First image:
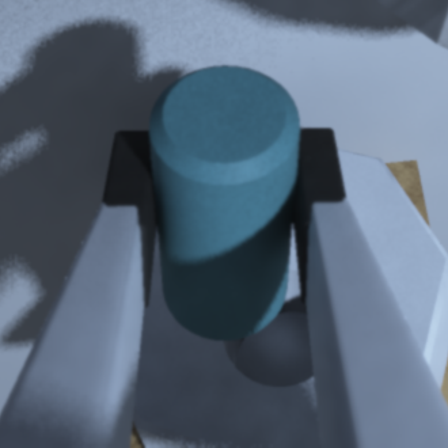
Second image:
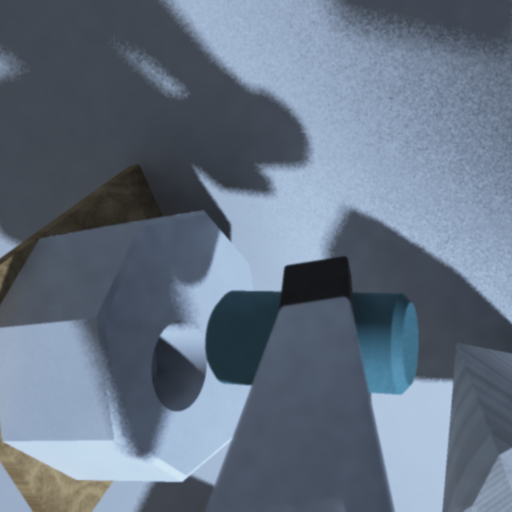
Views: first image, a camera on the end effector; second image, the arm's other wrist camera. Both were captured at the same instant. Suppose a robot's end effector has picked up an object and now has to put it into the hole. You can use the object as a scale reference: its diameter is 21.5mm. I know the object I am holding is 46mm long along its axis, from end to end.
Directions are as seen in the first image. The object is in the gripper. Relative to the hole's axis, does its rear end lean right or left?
right
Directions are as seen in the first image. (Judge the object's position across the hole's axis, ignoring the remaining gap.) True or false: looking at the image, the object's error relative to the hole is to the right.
False
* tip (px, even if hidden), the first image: [225, 285]
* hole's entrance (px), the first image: [281, 325]
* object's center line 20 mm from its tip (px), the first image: [225, 218]
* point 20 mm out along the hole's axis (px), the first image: [269, 268]
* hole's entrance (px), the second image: [181, 364]
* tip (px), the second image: [223, 336]
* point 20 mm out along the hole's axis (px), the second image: [248, 360]
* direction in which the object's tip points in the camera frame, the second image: [-0.96, 0.04, 0.28]
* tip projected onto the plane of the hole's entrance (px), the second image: [168, 340]
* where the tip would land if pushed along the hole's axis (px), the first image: [238, 330]
